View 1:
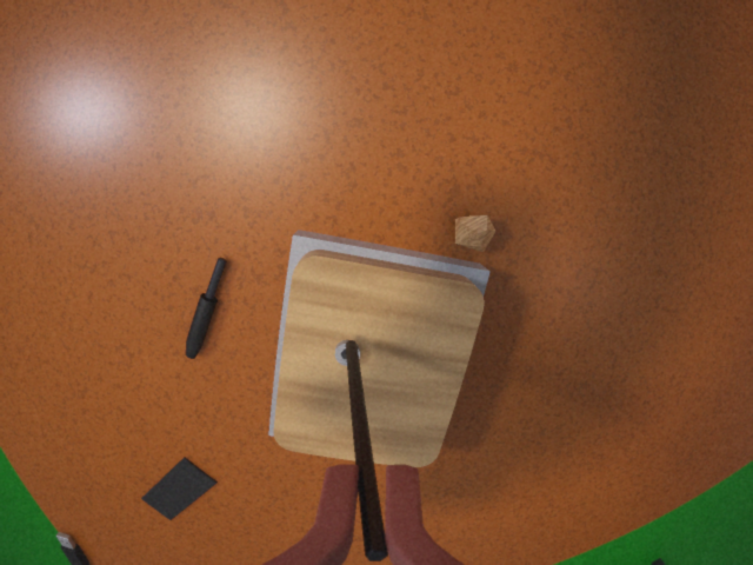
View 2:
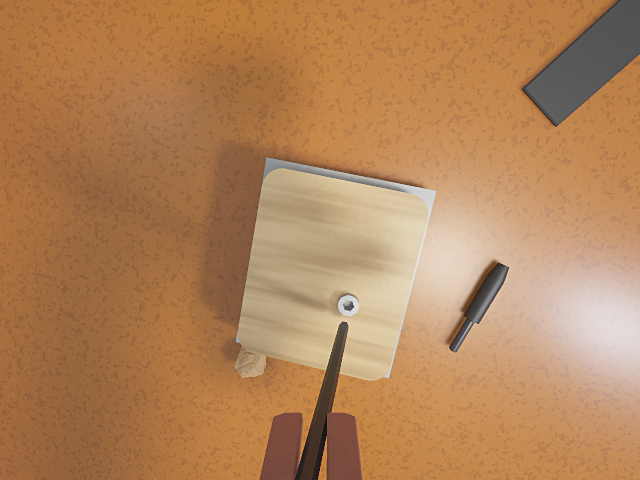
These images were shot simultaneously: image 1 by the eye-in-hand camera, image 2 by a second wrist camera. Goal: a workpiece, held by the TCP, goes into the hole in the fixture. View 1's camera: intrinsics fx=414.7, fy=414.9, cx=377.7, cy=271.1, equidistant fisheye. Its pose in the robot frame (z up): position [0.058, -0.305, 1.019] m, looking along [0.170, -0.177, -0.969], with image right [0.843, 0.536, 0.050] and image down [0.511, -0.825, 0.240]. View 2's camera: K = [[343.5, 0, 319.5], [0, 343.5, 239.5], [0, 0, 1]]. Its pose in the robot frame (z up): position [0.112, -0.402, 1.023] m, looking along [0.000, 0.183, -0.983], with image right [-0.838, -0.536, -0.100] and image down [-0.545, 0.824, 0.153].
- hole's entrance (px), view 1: x=347, y=354
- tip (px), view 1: x=351, y=344
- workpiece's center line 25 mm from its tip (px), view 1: x=355, y=384
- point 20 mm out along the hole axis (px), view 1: x=346, y=382
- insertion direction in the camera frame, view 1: [-0.05, -0.24, 0.97]
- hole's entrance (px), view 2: x=348, y=305
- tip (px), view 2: x=344, y=325
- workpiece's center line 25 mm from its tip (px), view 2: x=337, y=352
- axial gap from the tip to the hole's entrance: 5.5 mm
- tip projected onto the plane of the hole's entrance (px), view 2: x=344, y=320
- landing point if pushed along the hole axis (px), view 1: x=351, y=338

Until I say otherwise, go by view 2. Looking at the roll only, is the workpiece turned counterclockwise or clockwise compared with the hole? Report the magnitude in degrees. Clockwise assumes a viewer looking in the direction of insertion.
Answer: counterclockwise, 2°

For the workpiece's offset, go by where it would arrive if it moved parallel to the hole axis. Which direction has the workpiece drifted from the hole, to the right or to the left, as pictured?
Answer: It has drifted to the left.

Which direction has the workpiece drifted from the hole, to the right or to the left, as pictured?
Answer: It has drifted to the left.

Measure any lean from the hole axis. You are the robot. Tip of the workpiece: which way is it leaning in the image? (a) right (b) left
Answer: a

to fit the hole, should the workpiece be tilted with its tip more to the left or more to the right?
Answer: left

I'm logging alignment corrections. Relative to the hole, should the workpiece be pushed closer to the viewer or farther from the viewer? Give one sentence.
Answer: It should be pushed closer to the viewer.

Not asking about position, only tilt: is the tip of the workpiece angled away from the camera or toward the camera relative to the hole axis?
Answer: away

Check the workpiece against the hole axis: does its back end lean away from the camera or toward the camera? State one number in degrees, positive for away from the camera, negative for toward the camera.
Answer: -2
